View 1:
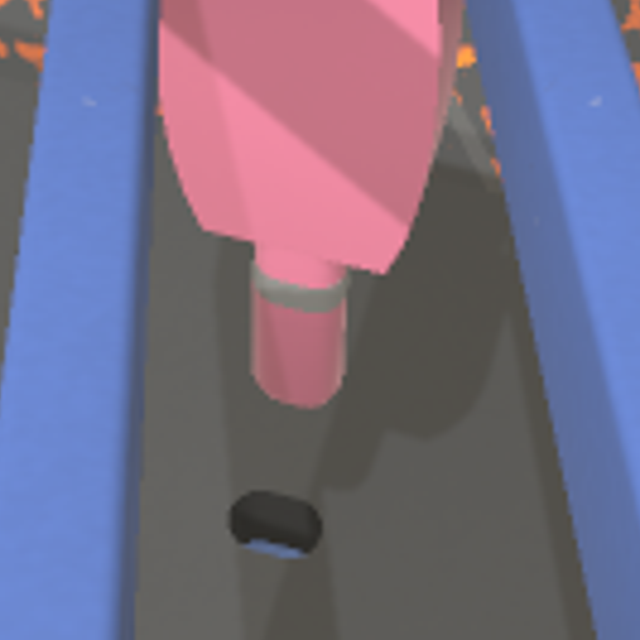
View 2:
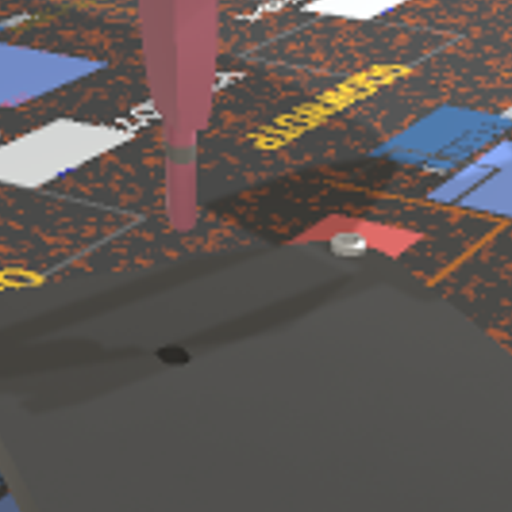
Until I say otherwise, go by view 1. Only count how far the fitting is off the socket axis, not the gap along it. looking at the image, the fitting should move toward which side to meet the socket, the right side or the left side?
the left side
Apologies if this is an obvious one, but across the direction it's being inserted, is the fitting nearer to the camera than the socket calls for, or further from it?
nearer
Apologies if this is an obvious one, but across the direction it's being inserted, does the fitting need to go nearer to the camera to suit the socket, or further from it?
further
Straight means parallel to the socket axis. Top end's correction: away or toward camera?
toward
